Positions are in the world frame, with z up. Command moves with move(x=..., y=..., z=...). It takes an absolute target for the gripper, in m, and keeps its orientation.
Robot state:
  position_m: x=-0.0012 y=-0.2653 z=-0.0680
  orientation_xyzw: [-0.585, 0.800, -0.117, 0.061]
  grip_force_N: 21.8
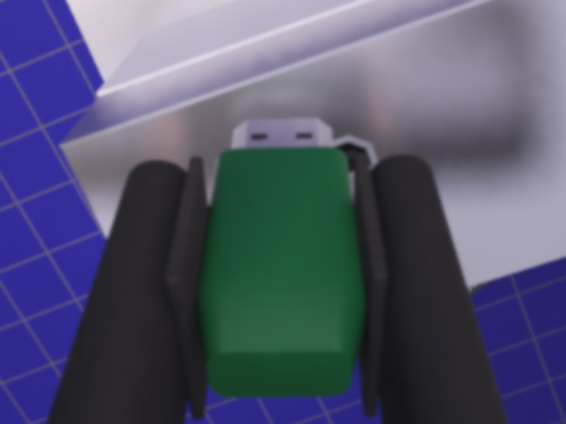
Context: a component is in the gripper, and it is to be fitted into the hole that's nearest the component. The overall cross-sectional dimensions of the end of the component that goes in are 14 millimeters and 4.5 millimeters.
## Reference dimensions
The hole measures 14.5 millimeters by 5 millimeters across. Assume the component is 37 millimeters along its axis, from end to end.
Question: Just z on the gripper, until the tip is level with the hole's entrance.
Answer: move(x=-0.0012, y=-0.2653, z=-0.0719)
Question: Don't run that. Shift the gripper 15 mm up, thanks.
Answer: move(x=-0.0012, y=-0.2653, z=-0.0530)
